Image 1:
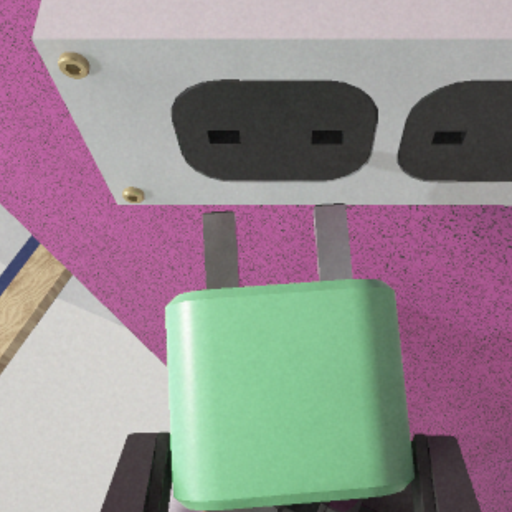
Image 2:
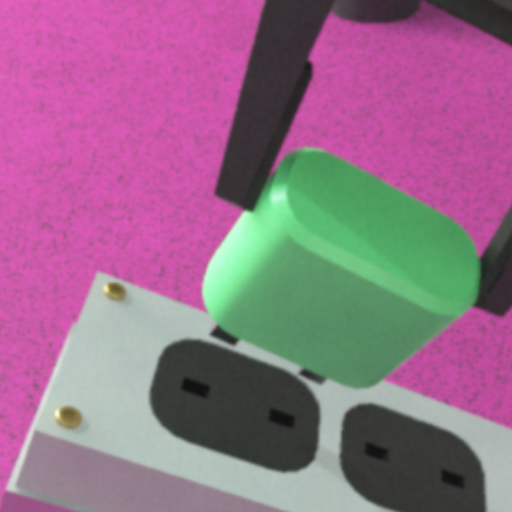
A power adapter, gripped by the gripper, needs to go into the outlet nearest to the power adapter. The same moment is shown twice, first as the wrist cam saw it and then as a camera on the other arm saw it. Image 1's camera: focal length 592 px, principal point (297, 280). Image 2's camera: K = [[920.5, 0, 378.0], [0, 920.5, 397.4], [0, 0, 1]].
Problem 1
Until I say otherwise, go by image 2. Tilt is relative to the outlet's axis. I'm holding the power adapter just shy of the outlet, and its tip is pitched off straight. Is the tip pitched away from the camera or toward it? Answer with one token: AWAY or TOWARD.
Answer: AWAY

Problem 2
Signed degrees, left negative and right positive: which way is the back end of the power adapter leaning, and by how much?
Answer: +8°
